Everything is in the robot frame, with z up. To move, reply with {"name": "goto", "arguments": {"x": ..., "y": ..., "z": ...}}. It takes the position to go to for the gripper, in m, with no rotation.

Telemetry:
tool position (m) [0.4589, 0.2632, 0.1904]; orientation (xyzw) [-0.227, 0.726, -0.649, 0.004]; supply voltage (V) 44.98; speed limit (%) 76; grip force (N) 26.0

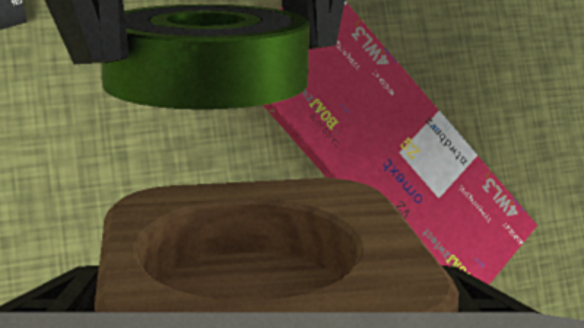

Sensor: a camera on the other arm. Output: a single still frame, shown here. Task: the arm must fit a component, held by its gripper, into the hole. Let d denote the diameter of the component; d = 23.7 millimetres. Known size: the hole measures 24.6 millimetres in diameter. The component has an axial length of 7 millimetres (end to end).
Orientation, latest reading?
[-0.227, 0.726, -0.649, 0.004]

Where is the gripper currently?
[0.4589, 0.2632, 0.1904]

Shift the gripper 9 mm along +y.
{"name": "goto", "arguments": {"x": 0.4589, "y": 0.2722, "z": 0.1904}}
